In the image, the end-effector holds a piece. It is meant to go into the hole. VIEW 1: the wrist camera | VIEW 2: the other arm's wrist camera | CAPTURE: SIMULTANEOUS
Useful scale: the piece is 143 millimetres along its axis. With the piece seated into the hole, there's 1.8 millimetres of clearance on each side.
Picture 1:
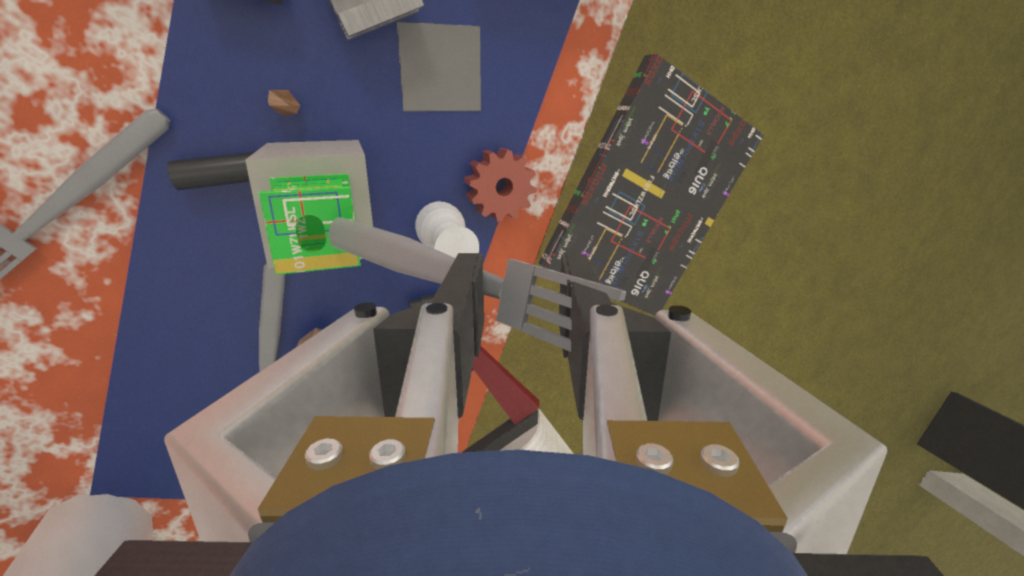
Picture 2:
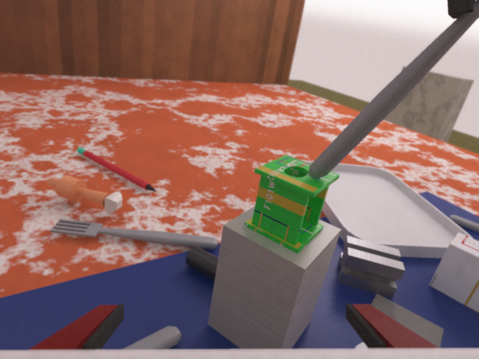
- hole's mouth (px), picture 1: x=311, y=234
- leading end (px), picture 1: x=334, y=231
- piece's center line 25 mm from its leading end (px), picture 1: x=364, y=241
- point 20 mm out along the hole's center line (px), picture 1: x=308, y=247
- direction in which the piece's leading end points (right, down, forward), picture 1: [-0.71, -0.24, 0.66]
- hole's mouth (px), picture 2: x=296, y=171
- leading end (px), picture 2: x=313, y=175
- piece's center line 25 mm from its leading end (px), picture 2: x=345, y=142
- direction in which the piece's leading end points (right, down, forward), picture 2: [-0.51, 0.64, 0.57]
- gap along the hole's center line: 0.0015 m
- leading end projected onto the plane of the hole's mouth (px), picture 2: x=313, y=177
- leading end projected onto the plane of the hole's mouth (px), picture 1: x=334, y=230

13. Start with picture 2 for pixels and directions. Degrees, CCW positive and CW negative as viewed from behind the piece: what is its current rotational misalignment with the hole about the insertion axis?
-18°

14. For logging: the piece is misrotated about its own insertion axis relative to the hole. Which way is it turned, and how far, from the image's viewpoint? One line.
clockwise 18 degrees

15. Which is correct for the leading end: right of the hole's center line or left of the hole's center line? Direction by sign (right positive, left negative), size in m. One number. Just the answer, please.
0.0095

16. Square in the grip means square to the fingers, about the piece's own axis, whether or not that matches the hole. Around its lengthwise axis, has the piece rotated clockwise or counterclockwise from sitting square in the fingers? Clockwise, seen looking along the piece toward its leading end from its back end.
clockwise

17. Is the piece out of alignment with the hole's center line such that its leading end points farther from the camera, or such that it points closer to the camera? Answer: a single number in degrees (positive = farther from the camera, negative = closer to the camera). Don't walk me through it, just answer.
8

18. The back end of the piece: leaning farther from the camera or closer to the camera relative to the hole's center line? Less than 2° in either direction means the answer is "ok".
closer

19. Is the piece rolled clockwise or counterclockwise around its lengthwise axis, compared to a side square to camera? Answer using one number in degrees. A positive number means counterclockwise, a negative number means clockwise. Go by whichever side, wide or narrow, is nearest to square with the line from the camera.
-24

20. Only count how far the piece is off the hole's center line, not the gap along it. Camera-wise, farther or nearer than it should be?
Nearer

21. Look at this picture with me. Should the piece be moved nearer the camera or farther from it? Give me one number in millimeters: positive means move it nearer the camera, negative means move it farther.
-2.6 mm
